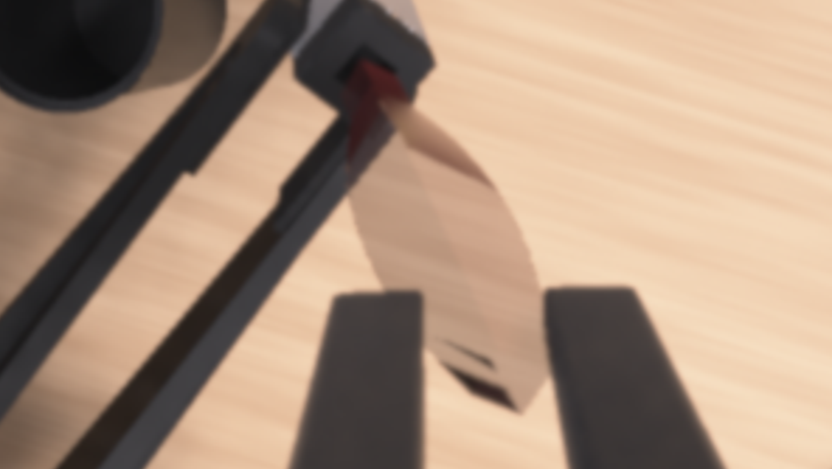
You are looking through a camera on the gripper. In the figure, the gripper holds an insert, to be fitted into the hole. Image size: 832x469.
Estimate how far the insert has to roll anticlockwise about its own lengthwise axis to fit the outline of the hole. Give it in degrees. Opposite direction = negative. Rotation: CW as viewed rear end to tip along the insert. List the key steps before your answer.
Across its tip, its midline runs from [358, 103] to [379, 67]
Matched to the hole, that would run from [355, 101] to [382, 69]
So it's rolled about 10° anticlockwise
Final answer: -10
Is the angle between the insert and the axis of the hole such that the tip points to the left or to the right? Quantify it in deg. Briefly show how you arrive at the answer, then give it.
Tip at [368, 85]
50 mm back along its center line: [479, 317]
If it were straight, that would be at [414, 282]
The difference has a component of 56.2 px to the right
At about 12.68 px/mm, that's 56.2 / 12.68 = 4.4 mm
Its rear end leans asin(4.4 / 50) = 5° that way, so its tip points to the left
Final answer: 5° left
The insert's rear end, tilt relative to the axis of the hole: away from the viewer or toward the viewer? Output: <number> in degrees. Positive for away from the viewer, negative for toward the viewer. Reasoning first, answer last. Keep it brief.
Tip at [368, 85]
50 mm back along its center line: [479, 317]
If it were straight, that would be at [414, 282]
The difference has a component of 50.7 px away from the viewer
At about 11.29 px/mm, that's 50.7 / 11.29 = 4.5 mm
Its rear end leans asin(4.5 / 50) = 5° that way, so its tip points toward the viewer
Final answer: 5
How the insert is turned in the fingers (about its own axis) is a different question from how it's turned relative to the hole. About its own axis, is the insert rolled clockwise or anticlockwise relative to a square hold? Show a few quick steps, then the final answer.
Across its tip, its midline runs from [358, 103] to [379, 67]
Square in the fingers, that would run from [369, 105] to [367, 65]
So it's rolled about 33° clockwise
Final answer: Clockwise
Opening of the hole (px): [366, 73]
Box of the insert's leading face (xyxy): [340, 58, 397, 112]
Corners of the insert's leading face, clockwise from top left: [361, 58], [397, 76], [376, 112], [340, 94]
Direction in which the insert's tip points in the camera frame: [-0.21, -0.50, 0.84]
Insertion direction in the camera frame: [-0.10, -0.45, 0.89]
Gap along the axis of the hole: 4.0 mm
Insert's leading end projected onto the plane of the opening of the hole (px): [366, 74]
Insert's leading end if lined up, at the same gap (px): [368, 84]
